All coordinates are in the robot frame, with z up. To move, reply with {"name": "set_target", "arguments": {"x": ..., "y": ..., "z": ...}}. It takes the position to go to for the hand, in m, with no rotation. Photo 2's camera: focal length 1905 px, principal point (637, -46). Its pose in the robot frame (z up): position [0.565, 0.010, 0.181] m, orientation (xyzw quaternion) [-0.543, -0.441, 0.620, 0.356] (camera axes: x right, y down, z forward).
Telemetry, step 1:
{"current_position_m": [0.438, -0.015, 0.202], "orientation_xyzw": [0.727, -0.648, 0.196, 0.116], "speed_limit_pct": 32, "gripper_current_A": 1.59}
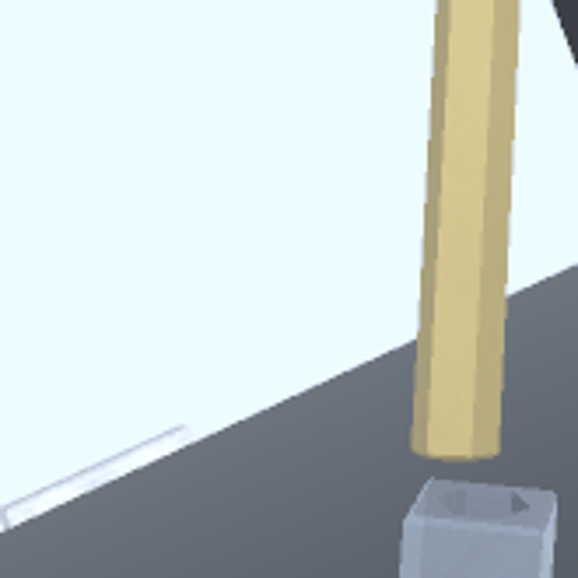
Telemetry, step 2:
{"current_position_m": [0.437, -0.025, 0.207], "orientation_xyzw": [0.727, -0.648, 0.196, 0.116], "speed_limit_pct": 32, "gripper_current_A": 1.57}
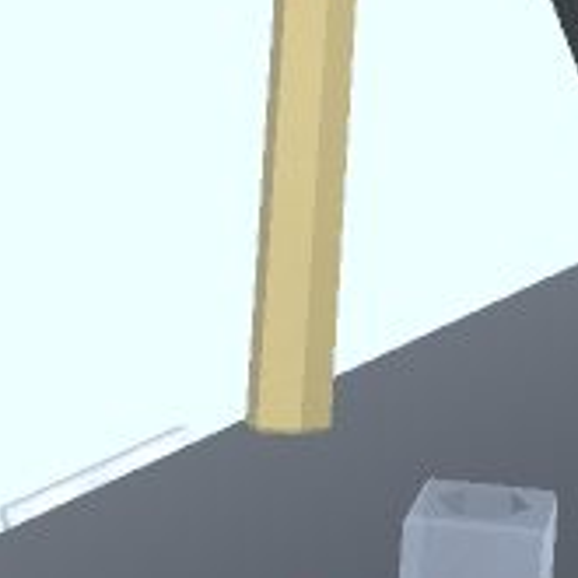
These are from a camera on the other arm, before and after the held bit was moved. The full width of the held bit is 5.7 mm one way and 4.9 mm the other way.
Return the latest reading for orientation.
[0.727, -0.648, 0.196, 0.116]
